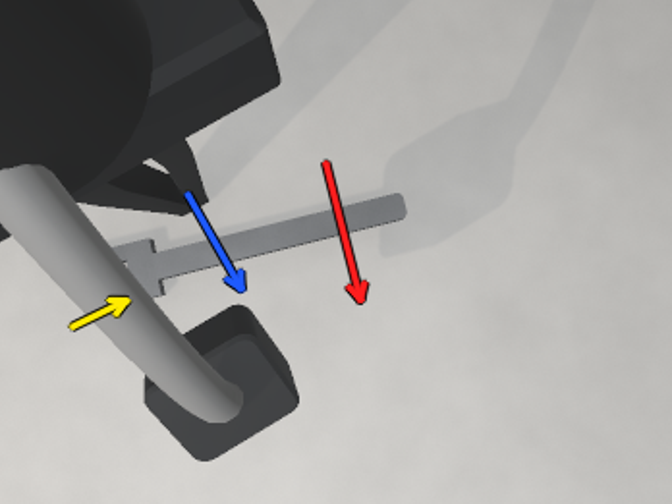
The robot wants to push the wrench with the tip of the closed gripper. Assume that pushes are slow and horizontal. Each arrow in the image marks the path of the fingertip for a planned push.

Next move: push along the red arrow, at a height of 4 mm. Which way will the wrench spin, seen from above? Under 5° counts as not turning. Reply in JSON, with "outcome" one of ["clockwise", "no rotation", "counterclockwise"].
{"outcome": "clockwise"}
